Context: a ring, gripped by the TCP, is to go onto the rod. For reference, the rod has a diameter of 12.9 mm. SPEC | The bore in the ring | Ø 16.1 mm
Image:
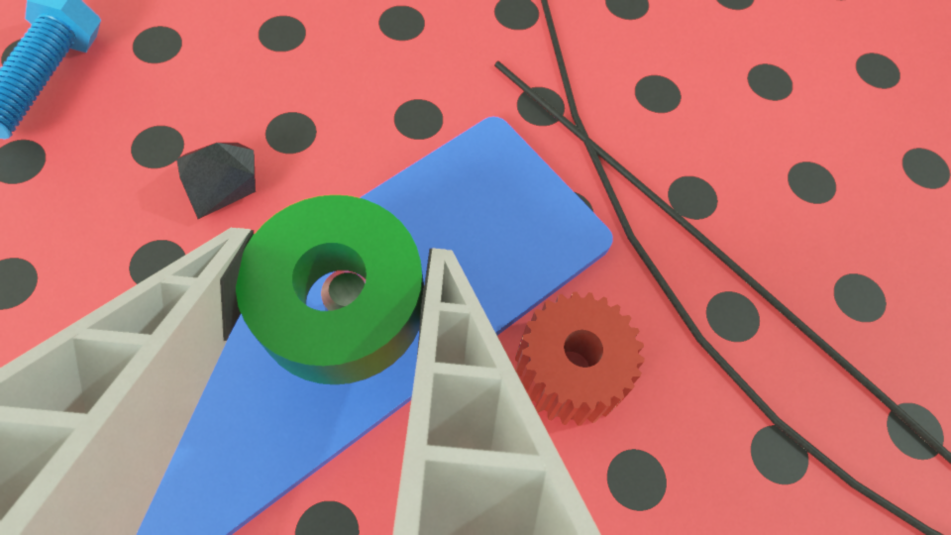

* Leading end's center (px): (340, 302)
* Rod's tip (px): (347, 289)
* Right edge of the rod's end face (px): (365, 284)
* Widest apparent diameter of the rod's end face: 37 px
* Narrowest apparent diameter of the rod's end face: 33 px
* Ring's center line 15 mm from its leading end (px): (330, 277)
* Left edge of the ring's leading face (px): (256, 324)
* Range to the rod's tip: 18.5 cm
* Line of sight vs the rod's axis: 24°
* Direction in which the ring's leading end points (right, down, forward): [-0.01, 0.39, 0.92]
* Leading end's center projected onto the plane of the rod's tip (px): (341, 305)
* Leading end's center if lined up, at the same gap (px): (346, 285)
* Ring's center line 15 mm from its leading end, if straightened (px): (333, 275)

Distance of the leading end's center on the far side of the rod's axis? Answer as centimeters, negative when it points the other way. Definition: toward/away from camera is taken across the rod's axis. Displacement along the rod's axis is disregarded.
-0.4

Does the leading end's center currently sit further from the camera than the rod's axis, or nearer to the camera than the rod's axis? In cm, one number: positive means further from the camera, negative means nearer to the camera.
-0.4

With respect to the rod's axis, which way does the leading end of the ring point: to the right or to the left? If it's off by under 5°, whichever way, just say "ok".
ok

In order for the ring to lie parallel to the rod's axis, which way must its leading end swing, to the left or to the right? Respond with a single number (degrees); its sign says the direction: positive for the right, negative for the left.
-3
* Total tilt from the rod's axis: 3°
